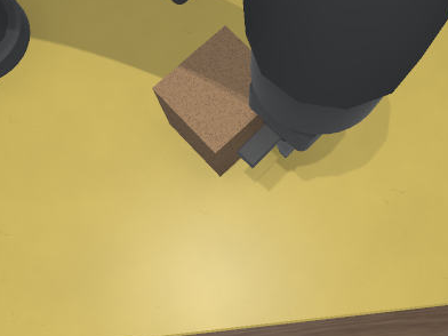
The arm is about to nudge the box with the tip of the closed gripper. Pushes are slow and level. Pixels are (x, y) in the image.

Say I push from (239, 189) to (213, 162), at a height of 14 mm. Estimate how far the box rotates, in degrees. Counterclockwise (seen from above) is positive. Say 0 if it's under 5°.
-14
